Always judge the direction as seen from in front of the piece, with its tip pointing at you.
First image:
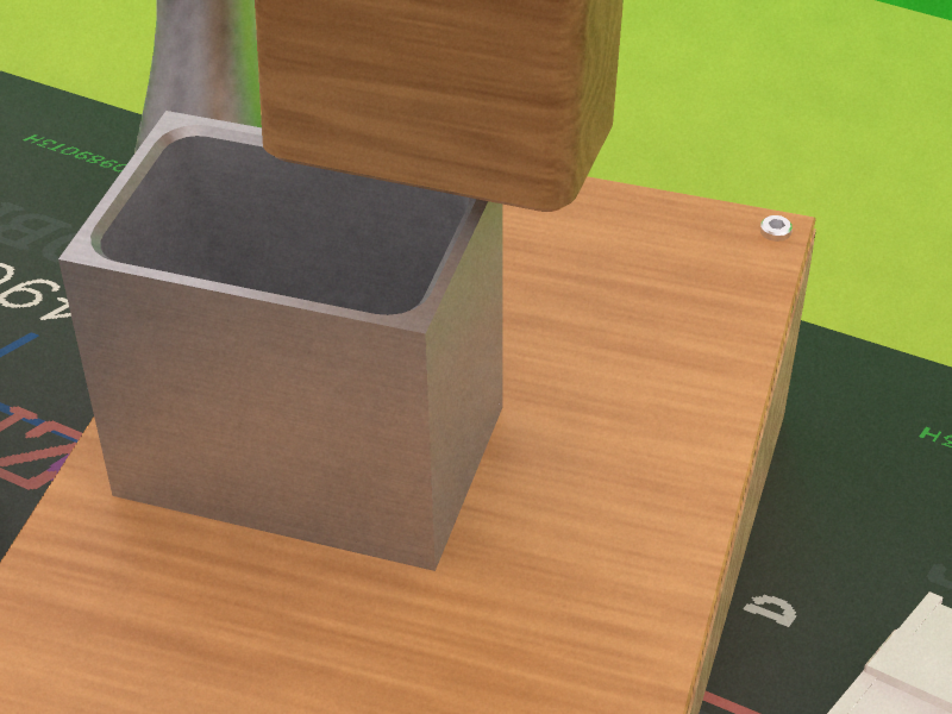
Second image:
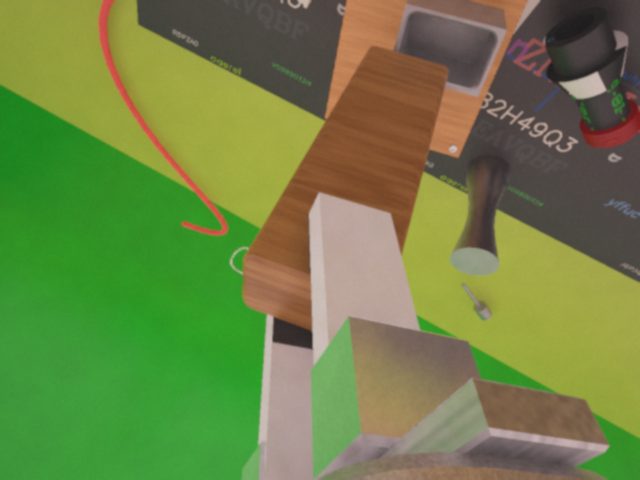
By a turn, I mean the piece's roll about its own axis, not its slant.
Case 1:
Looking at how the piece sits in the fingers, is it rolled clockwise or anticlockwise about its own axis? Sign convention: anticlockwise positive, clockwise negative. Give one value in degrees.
-11
